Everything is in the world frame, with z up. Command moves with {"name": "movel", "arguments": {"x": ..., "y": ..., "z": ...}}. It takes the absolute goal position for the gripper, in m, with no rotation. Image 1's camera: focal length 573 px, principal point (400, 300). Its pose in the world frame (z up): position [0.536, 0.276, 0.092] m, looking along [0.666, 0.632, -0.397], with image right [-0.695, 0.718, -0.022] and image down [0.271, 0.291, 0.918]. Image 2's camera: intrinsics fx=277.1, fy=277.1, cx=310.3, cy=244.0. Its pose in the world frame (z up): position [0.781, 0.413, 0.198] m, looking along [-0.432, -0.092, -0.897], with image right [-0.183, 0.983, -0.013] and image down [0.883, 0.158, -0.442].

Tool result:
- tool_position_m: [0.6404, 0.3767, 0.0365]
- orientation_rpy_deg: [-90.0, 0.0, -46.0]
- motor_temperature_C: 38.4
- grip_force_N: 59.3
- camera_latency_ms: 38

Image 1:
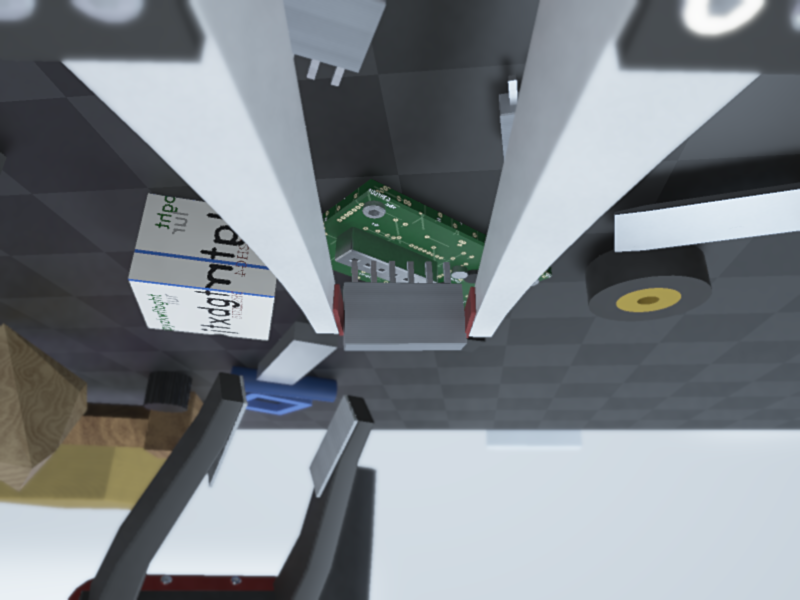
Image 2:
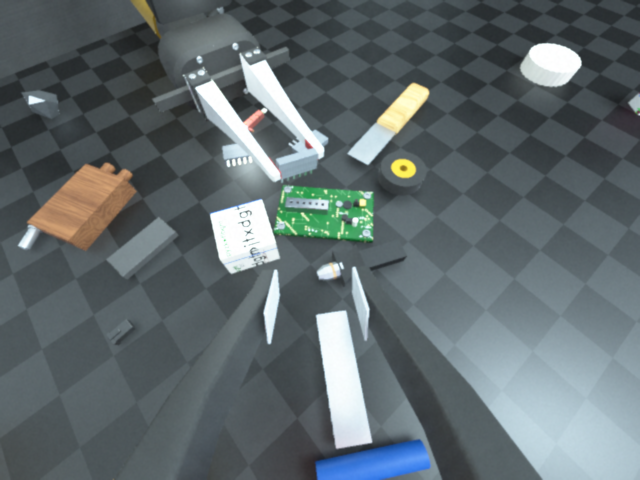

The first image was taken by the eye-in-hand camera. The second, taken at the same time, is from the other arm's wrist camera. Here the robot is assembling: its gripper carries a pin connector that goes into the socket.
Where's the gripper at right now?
[0.6404, 0.3767, 0.0365]

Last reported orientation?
[-90.0, 0.0, -46.0]

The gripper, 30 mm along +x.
{"name": "movel", "arguments": {"x": 0.6704, "y": 0.3767, "z": 0.0365}}

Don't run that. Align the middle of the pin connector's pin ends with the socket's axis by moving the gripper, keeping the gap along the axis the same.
{"name": "movel", "arguments": {"x": 0.6589, "y": 0.3888, "z": 0.0365}}
